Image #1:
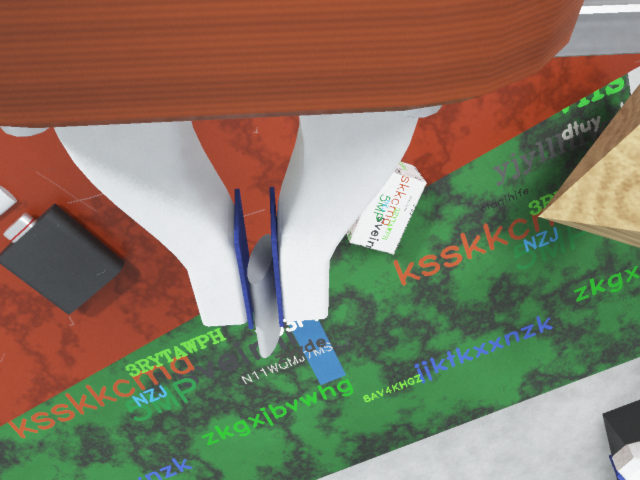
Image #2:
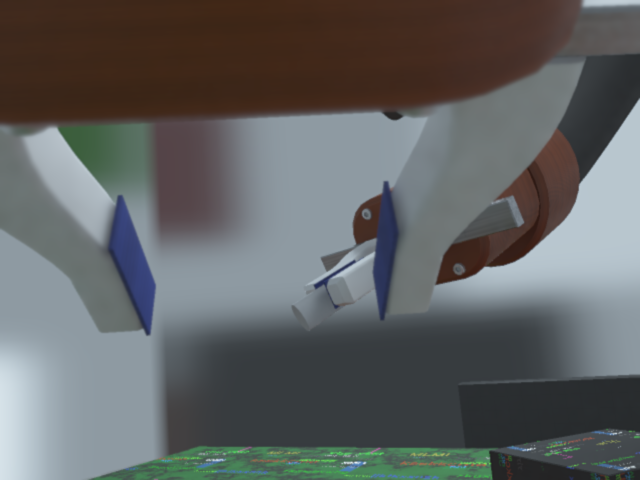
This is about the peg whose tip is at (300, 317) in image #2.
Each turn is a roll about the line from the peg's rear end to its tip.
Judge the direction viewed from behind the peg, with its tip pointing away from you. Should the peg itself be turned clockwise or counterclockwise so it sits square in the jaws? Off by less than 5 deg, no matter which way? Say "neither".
Counterclockwise
